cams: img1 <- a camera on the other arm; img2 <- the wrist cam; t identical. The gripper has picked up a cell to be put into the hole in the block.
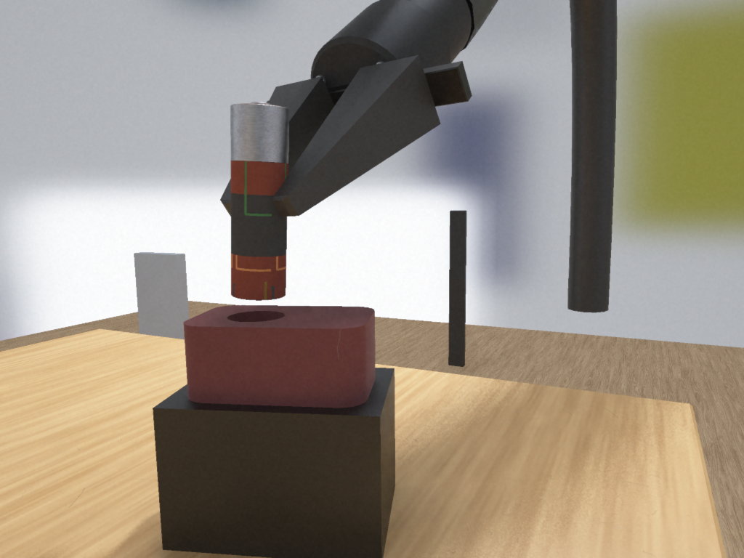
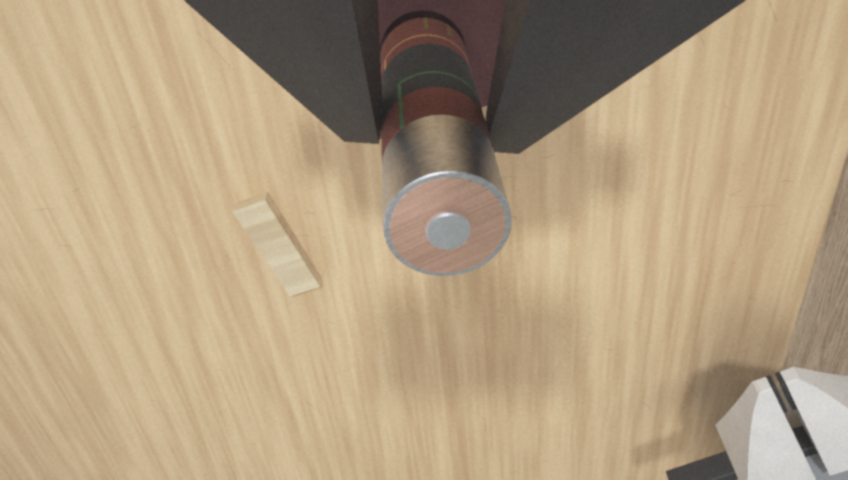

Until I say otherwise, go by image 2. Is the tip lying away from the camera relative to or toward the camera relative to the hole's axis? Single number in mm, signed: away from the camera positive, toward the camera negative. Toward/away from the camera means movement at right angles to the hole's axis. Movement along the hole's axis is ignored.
-1.5
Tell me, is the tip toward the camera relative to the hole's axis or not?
yes
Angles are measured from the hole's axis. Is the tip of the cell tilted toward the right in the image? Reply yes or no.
no
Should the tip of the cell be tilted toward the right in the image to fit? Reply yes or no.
yes
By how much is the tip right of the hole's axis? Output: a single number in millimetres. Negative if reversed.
+0.1
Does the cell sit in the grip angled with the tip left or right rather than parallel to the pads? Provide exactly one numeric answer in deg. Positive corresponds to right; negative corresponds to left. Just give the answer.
-6
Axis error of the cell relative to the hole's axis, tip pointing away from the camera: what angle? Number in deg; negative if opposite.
-1
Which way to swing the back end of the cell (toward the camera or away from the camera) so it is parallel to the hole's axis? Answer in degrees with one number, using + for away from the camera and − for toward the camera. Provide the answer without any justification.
-1
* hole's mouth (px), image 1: (256, 316)
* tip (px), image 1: (258, 295)
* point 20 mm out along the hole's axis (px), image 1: (254, 264)
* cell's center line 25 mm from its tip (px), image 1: (259, 230)
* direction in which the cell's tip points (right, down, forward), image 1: [-0.05, 0.98, 0.19]
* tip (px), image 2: (423, 60)
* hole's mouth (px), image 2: (422, 53)
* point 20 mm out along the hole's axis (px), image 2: (421, 86)
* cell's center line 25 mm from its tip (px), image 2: (429, 105)
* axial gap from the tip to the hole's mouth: 8.0 mm
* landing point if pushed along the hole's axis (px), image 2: (423, 48)
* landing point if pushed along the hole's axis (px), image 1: (259, 315)
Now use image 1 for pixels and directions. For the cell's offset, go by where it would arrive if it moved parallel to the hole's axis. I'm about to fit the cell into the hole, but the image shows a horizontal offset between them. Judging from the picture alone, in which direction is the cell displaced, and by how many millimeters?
Right, 1.2 mm.
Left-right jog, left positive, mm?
1.2 mm
